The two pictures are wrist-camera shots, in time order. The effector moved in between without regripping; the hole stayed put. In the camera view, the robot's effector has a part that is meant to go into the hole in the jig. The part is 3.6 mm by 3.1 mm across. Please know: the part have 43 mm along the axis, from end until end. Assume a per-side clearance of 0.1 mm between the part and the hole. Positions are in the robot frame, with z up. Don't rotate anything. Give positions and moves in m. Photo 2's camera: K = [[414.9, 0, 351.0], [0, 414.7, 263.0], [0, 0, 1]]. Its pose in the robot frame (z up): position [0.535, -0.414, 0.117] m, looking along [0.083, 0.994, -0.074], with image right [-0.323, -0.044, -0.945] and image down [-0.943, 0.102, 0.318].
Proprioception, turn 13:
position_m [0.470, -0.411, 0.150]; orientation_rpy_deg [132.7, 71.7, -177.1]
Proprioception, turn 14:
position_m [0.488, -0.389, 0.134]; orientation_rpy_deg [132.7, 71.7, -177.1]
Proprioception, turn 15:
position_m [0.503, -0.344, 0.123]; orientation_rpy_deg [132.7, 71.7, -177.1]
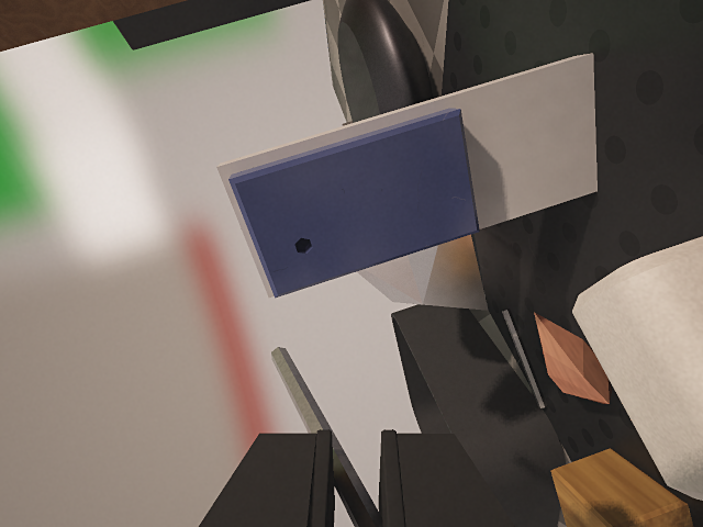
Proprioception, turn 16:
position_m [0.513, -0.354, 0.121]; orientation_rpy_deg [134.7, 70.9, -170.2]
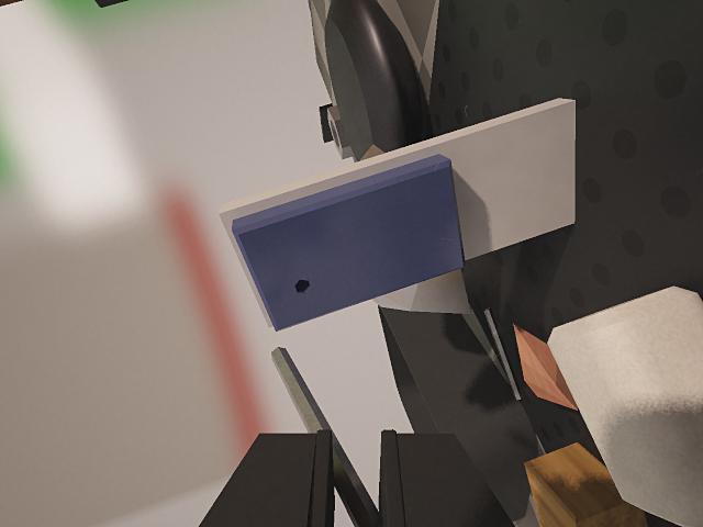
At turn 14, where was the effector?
[0.488, -0.389, 0.134]
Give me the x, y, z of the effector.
[0.513, -0.354, 0.121]
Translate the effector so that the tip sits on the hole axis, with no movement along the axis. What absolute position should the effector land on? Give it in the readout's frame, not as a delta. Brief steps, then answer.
Now at [0.513, -0.354, 0.121]
Move by [0.005, -0.004, -0.009]
x: 0.513 + 0.005 = 0.518
y: -0.354 - 0.004 = -0.358
z: 0.121 - 0.009 = 0.112
So: [0.518, -0.358, 0.112]
